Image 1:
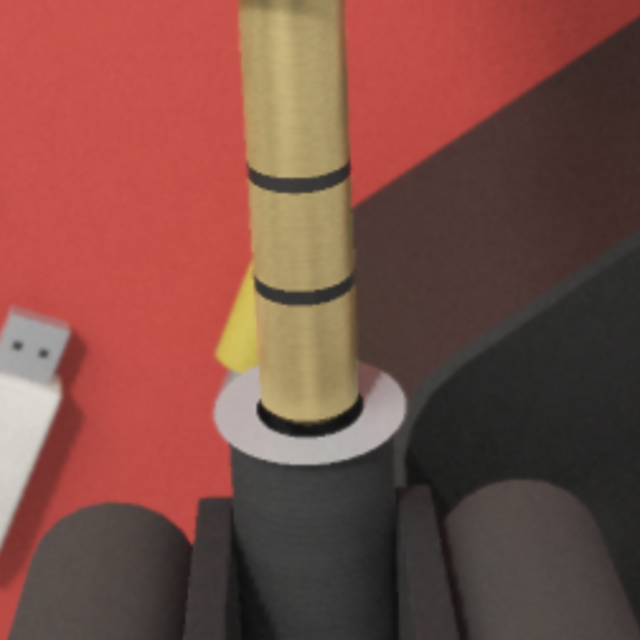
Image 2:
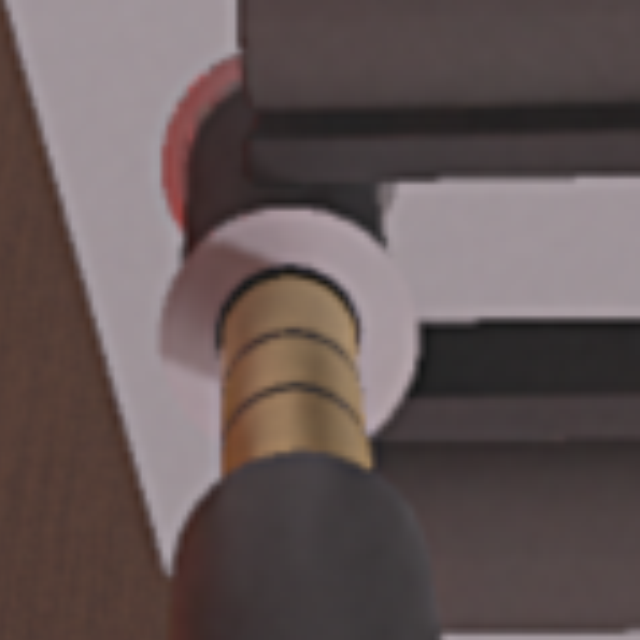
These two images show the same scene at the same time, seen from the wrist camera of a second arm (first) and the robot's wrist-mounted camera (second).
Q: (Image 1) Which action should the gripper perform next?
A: It's lined up and straight, so guide it straight in.
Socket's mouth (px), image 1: (310,407)
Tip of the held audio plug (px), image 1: (310,405)
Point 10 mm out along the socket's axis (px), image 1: (303,268)
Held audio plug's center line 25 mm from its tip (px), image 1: (293,41)
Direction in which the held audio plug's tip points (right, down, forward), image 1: [0.04, 0.95, 0.30]
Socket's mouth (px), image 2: (288,336)
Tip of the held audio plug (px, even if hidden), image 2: (288,337)
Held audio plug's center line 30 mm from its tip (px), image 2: (300,578)
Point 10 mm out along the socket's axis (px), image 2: (291,405)
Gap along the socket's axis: 0.1 mm
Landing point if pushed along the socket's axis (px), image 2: (288,336)
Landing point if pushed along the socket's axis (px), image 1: (310,407)
